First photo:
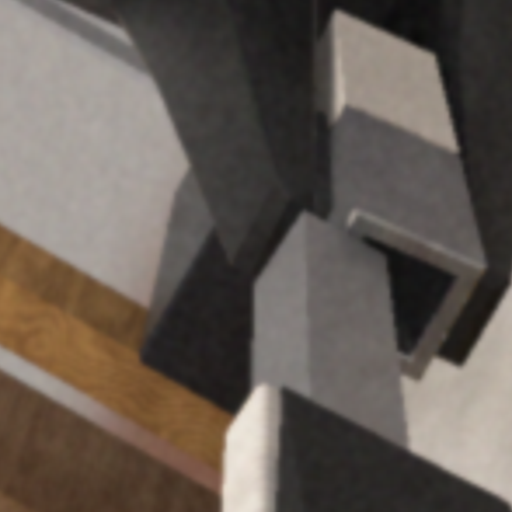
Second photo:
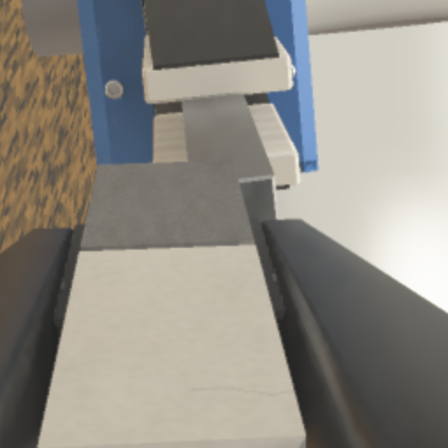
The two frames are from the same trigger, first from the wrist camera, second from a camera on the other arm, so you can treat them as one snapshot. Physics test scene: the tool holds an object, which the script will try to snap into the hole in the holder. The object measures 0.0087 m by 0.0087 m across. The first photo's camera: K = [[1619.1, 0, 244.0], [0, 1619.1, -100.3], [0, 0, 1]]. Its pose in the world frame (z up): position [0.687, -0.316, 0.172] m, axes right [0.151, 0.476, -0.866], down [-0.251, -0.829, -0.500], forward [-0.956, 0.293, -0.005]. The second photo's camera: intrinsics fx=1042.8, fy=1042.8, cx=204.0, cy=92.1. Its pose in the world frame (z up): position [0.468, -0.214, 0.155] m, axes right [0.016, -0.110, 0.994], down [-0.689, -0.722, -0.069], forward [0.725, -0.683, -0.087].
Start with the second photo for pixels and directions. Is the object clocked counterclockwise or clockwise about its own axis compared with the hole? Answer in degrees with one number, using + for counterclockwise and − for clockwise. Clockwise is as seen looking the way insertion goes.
-5

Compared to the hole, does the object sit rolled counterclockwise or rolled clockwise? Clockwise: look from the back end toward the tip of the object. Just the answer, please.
Clockwise

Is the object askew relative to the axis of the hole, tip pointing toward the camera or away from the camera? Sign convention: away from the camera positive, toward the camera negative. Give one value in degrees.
0

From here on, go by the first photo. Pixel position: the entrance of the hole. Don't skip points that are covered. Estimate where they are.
(388, 298)

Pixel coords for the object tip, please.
(319, 267)

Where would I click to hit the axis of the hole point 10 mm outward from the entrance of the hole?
(395, 357)

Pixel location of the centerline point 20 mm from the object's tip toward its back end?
(325, 390)

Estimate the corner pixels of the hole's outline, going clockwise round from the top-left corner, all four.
(365, 237), (456, 277), (410, 358), (320, 318)

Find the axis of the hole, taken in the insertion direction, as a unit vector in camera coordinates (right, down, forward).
[0.02, -0.27, 0.96]

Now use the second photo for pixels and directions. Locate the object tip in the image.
(237, 221)

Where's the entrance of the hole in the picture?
(167, 225)

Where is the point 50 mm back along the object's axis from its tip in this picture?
(212, 113)

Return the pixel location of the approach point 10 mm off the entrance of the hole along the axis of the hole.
(167, 196)

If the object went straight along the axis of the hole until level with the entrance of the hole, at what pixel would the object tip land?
(237, 221)

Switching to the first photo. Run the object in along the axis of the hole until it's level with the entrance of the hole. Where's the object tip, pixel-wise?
(319, 266)

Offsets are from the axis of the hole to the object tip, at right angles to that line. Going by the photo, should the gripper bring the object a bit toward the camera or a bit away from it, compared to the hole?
A bit away from the camera, 3.8 mm.
